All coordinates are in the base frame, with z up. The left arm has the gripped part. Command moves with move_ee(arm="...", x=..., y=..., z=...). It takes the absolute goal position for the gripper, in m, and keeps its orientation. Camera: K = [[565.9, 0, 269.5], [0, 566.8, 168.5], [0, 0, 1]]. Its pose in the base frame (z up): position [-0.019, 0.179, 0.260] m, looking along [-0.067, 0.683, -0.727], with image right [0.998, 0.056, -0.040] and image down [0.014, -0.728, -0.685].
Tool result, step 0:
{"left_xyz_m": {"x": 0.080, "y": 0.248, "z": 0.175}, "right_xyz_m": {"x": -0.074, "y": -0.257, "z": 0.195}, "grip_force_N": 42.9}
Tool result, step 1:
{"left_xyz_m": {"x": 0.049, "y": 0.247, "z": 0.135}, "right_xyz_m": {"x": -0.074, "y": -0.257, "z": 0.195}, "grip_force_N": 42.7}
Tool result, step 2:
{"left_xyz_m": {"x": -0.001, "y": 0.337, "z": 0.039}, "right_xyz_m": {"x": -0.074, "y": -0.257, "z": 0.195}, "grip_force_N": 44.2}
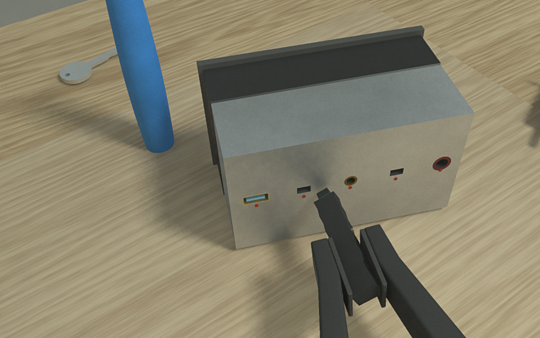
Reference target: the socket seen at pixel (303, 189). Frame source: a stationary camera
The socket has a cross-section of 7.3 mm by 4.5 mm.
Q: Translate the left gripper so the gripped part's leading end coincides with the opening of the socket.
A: move_ee(arm="left", x=-0.011, y=0.336, z=0.041)

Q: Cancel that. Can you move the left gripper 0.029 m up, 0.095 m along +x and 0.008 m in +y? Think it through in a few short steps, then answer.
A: Now at {"x": -0.001, "y": 0.337, "z": 0.039}
Move by {"x": 0.095, "y": 0.008, "z": 0.029}
x: -0.001 + 0.095 = 0.094
y: 0.337 + 0.008 = 0.345
z: 0.039 + 0.029 = 0.068
So: move_ee(arm="left", x=0.094, y=0.345, z=0.068)
